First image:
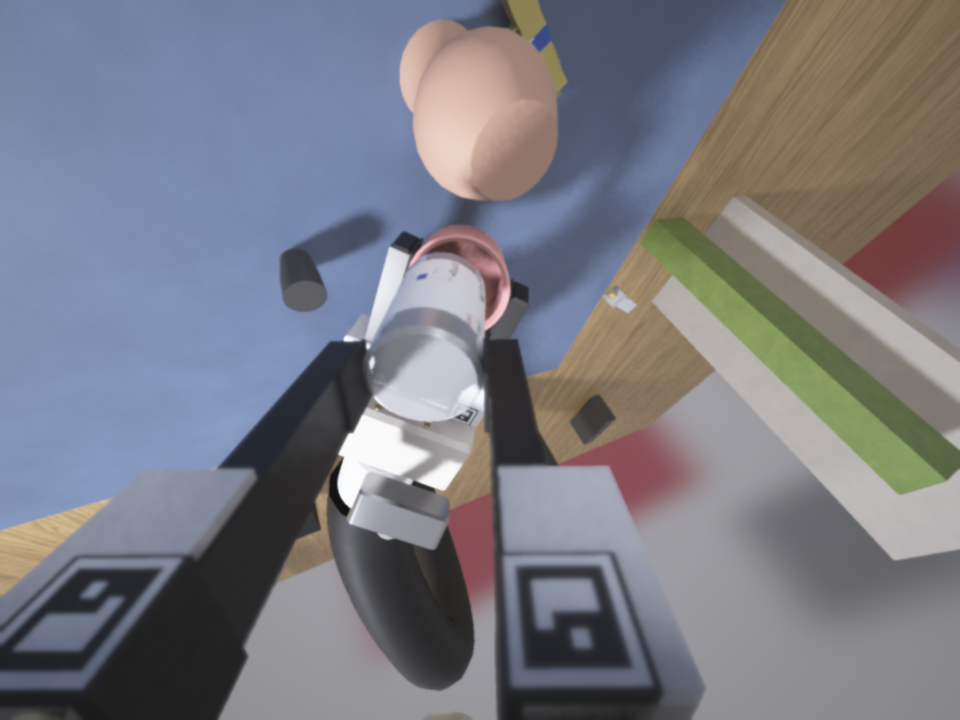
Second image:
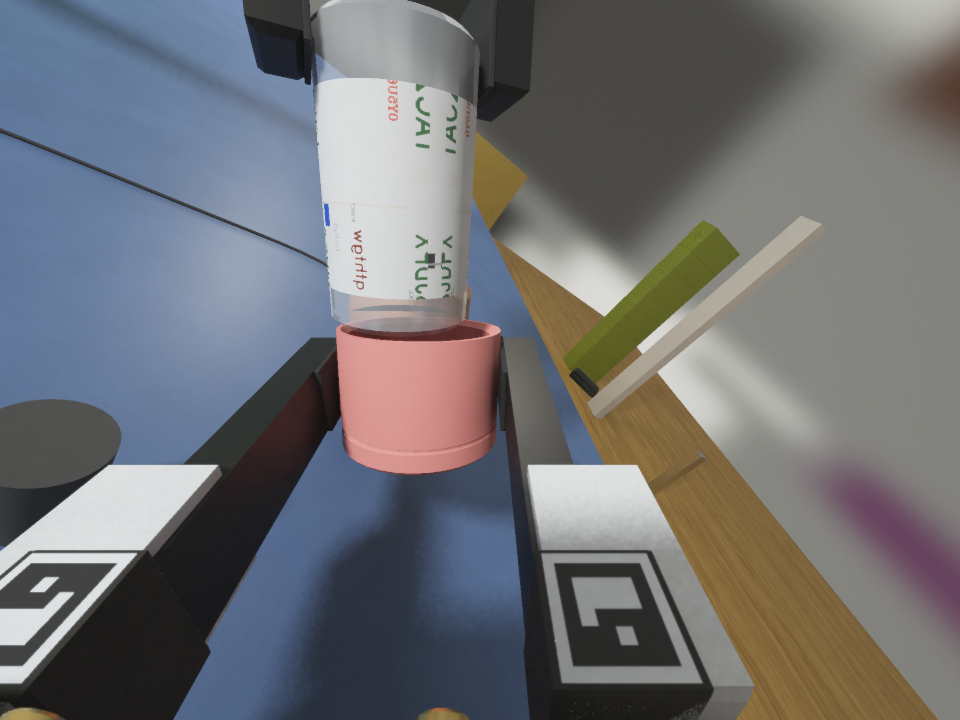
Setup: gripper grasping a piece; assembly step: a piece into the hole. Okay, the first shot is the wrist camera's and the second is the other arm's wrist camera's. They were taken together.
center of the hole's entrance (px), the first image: (458, 288)
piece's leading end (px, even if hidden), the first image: (444, 291)
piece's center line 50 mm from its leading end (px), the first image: (431, 345)
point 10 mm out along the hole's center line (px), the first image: (456, 294)
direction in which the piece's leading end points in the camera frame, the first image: [0.02, -0.57, 0.82]
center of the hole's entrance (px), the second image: (421, 327)
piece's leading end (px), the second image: (401, 318)
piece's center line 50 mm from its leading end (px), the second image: (399, 141)
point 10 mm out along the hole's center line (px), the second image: (421, 296)
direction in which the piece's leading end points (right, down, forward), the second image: [-0.07, 0.93, 0.37]
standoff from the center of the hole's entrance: 0.31 cm
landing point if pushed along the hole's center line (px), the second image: (401, 328)
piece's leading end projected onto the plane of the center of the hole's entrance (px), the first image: (444, 289)
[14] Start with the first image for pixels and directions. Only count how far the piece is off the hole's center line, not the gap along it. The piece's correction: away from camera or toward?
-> Toward the camera.
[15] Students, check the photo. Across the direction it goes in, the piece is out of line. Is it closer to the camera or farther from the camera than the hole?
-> Farther
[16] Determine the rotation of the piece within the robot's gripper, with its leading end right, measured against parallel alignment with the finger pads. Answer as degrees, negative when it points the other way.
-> +1
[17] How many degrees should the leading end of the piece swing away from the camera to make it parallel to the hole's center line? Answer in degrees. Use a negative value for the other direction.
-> +8
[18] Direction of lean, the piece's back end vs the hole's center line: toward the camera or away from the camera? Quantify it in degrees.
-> away, 8°
